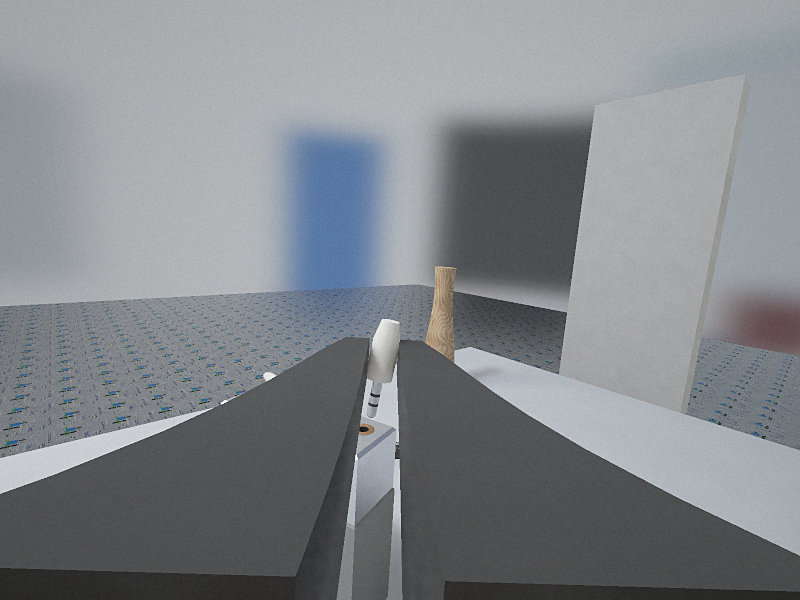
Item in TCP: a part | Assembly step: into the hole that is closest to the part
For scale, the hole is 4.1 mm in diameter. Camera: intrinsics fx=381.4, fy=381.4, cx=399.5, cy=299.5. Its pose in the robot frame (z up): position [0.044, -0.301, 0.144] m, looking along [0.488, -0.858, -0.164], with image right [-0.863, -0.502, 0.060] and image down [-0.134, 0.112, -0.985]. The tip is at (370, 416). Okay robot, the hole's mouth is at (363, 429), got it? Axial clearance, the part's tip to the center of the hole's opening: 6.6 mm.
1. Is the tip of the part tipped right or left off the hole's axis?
Left

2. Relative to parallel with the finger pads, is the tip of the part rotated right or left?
Left

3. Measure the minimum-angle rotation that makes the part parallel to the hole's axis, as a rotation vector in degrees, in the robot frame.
[-8, 5, 0]

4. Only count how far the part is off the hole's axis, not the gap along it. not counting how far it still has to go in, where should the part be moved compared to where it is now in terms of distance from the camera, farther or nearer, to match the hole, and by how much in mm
farther, 3 mm

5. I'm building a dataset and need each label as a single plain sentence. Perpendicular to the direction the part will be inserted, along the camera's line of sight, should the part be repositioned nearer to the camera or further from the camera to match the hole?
It should be repositioned further from the camera.

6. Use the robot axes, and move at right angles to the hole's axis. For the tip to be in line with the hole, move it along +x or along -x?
+x

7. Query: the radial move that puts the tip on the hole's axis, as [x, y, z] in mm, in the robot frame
[3.7, -1.2, 0.0]

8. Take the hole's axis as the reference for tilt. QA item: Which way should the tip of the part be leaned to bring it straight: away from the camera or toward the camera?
The tip should be leaned 3° away from the camera.

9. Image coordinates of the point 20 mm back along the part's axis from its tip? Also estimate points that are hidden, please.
(382, 361)

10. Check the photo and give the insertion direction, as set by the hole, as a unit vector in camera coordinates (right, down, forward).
[-0.06, 0.98, 0.16]

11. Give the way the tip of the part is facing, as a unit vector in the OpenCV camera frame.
[-0.21, 0.97, 0.09]

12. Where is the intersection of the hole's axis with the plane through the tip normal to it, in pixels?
(363, 412)
